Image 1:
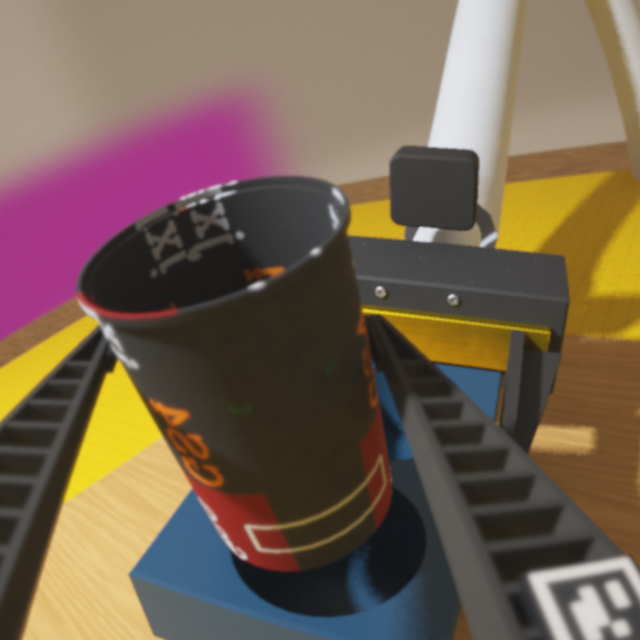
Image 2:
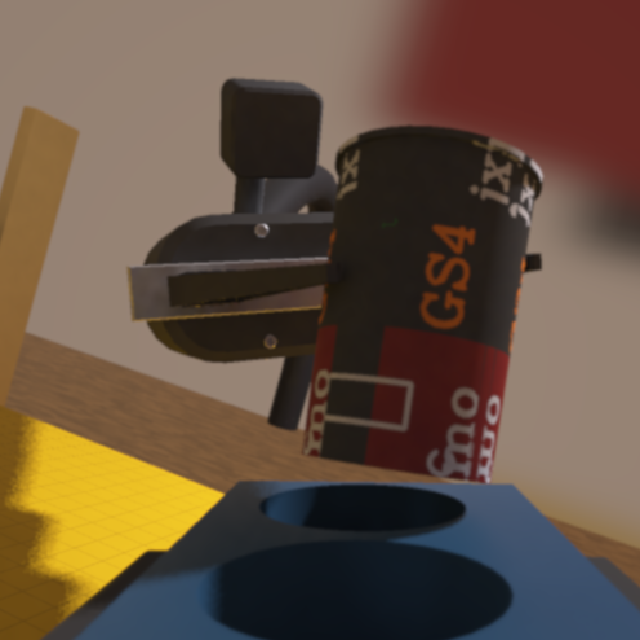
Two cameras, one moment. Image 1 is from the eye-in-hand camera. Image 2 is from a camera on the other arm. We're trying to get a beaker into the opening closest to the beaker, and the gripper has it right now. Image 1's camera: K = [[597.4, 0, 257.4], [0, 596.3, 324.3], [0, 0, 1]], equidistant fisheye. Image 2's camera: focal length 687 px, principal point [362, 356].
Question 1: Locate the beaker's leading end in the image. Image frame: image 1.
[302, 495]
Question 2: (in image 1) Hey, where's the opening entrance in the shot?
[328, 536]
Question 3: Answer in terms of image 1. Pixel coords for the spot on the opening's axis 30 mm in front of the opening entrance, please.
[325, 455]
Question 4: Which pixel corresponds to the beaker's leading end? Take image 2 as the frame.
[394, 468]
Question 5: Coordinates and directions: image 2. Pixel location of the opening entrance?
[362, 504]
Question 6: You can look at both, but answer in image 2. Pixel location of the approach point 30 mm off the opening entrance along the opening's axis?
[363, 390]
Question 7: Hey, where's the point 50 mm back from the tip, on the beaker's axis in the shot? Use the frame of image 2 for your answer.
[422, 280]
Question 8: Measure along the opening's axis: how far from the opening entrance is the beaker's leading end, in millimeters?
10.2 mm
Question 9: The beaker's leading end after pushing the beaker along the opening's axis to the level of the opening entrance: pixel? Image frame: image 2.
[394, 507]
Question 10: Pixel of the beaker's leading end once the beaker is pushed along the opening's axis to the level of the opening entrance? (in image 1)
[304, 520]
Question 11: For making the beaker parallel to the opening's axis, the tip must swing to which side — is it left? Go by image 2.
no
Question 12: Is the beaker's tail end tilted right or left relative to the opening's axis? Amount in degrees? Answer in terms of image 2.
right, 8 degrees
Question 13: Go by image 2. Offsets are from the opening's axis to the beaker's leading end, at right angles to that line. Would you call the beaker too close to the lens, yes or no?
Yes
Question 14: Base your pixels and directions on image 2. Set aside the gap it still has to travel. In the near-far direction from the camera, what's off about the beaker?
It's too near the camera.
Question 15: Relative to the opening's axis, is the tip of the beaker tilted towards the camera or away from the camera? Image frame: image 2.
towards
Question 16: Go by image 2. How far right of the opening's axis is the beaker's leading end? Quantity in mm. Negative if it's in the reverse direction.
+8.4
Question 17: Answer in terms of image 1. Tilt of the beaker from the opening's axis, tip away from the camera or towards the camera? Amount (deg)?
away, 5 degrees
